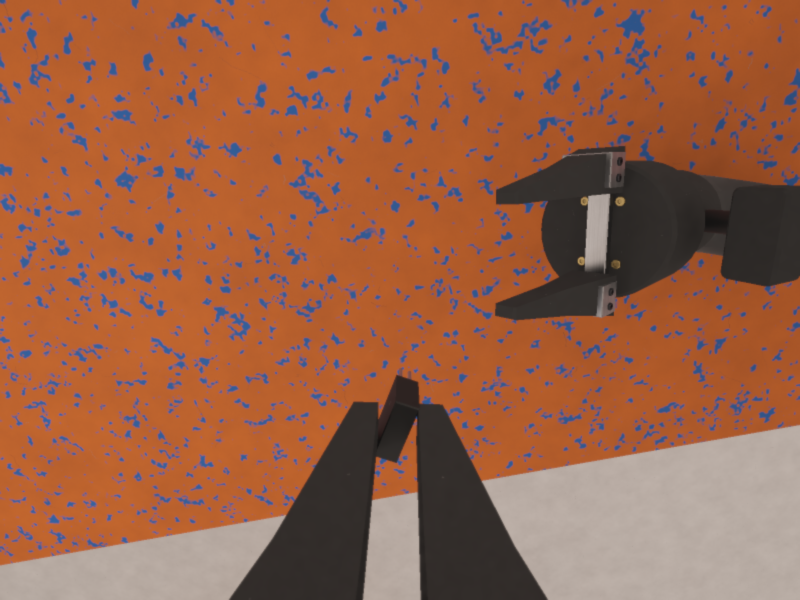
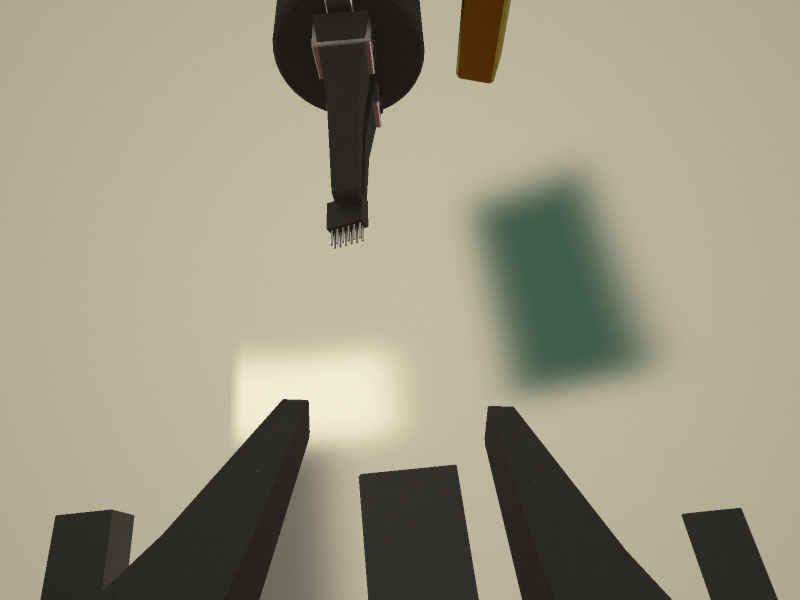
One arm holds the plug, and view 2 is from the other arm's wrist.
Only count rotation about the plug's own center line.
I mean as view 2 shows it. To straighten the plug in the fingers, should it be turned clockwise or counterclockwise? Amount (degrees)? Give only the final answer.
18° clockwise
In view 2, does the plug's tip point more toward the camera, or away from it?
Toward
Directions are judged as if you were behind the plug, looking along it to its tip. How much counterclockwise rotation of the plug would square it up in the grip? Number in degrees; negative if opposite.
18
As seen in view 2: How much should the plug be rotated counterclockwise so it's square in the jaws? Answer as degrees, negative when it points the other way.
-18
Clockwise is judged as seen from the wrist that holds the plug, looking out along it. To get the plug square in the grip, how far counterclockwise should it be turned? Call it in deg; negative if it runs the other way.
18
